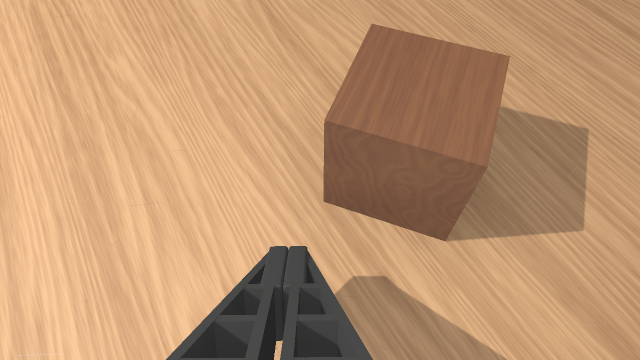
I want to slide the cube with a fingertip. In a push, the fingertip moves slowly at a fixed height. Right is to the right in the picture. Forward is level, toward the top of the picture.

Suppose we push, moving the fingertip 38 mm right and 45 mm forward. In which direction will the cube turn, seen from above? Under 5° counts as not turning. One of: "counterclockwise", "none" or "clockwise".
none
